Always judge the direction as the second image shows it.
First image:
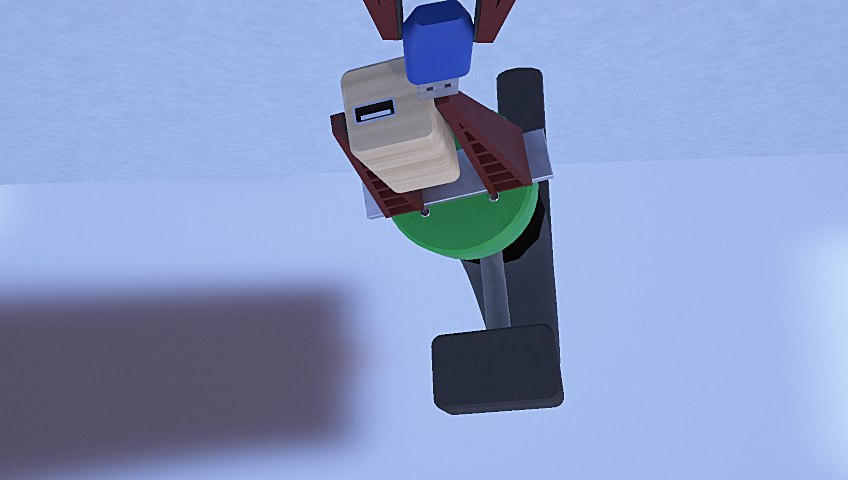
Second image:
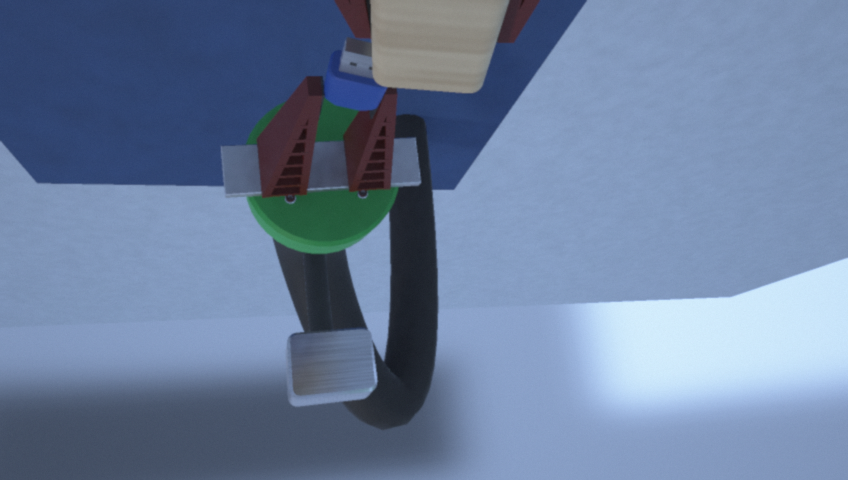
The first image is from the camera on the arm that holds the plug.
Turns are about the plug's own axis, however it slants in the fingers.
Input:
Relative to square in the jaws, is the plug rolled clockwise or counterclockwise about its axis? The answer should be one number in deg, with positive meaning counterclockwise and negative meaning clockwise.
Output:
-14.5

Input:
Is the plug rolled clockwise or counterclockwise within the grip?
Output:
Clockwise
